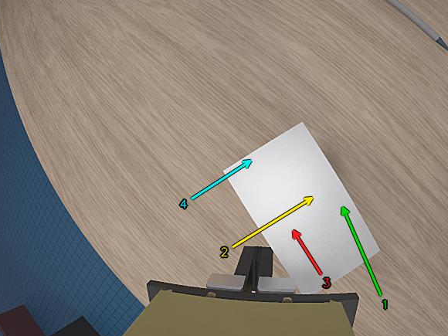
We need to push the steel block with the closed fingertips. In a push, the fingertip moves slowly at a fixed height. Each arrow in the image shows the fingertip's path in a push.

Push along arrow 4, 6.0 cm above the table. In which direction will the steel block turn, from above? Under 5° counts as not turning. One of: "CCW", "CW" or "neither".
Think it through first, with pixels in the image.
The push goes from [192, 198] to [250, 161].
In the image, it goes mostly right.
The center of mass is at [298, 208].
The push's line passes above the center of mass.
Pushing right, above the center of mass, turns it clockwise.
Answer: CW
